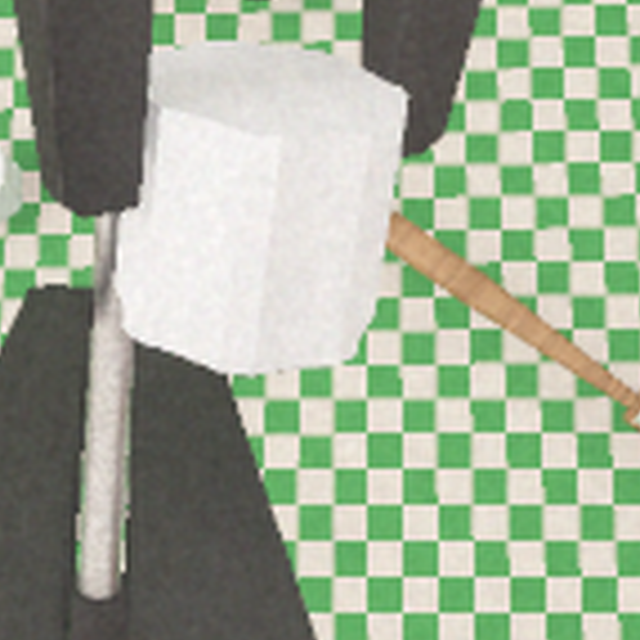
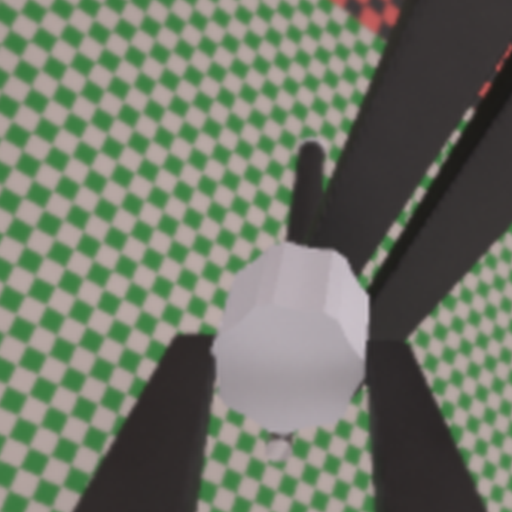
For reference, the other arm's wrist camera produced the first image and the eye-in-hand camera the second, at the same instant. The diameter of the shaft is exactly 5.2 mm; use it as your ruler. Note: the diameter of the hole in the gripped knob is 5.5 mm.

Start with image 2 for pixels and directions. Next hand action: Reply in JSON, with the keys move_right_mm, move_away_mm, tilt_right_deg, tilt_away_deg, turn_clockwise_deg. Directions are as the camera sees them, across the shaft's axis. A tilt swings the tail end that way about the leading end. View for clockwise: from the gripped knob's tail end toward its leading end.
{"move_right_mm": -0.9, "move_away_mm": 32.8, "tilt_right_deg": 2, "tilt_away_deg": -1, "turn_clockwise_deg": 0}
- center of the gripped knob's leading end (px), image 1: (243,311)
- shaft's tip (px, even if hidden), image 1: (120,178)
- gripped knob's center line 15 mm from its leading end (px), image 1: (261,159)
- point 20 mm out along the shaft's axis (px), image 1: (130,1)
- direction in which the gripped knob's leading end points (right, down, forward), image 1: [-0.13, 0.91, 0.39]
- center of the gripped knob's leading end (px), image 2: (299,303)
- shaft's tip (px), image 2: (278,451)
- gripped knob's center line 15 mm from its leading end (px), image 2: (291,348)
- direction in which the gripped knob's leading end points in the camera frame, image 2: [-0.02, -0.48, 0.88]
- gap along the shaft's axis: 1.3 mm
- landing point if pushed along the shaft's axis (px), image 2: (299,300)
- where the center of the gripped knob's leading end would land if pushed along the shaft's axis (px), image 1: (242,323)
